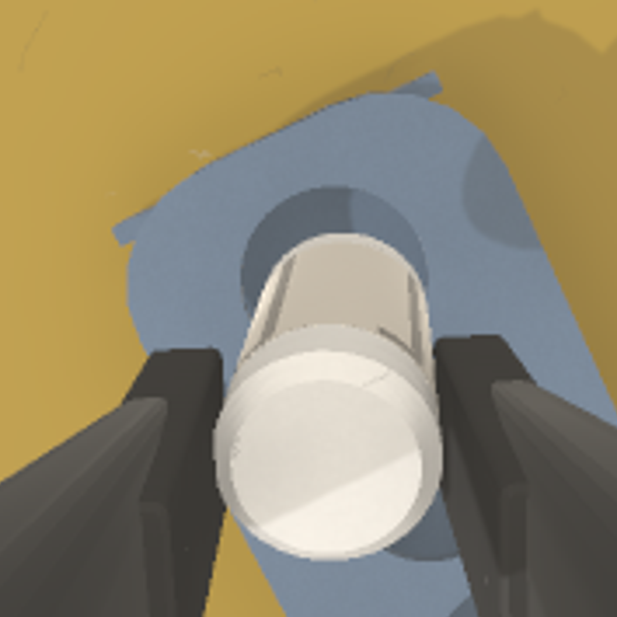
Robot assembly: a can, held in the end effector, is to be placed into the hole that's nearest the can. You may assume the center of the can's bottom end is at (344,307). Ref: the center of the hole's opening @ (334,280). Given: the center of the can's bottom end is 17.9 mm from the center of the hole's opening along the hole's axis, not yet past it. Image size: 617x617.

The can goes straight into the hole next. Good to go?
No. Swing the can's tail end 3.6° right and 6.8° up in the image, pivoting on its leading end. Then push it straight in.
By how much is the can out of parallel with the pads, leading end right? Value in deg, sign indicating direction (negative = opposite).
+3.9
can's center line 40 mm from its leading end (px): (328,445)
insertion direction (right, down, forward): [-0.03, -0.18, 0.98]
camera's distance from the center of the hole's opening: 15.8 cm
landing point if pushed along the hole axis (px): (341,282)
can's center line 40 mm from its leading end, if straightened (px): (355,398)
